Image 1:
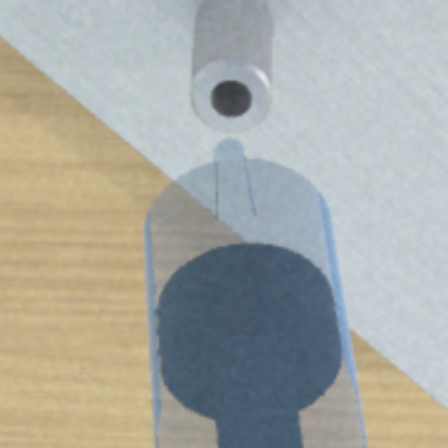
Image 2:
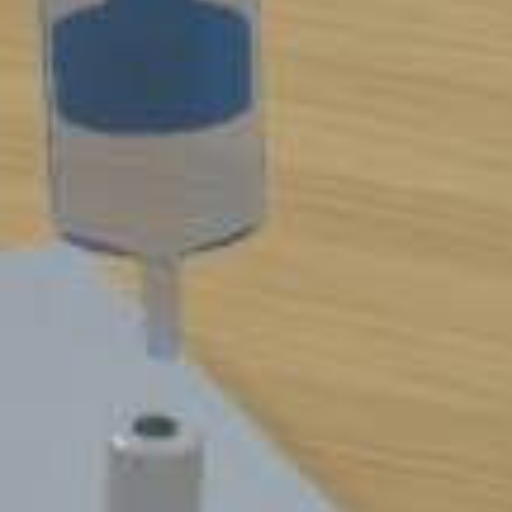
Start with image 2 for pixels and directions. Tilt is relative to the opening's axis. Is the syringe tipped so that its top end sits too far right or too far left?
left
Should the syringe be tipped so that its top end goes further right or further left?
right
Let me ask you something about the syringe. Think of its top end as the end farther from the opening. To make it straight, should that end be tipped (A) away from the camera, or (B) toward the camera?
B
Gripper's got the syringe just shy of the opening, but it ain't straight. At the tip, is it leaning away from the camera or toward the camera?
Toward
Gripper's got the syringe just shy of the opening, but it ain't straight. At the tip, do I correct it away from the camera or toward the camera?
Away
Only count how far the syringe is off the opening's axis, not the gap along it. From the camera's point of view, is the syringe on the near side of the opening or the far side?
The far side.
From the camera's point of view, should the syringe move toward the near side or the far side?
Toward the near side.
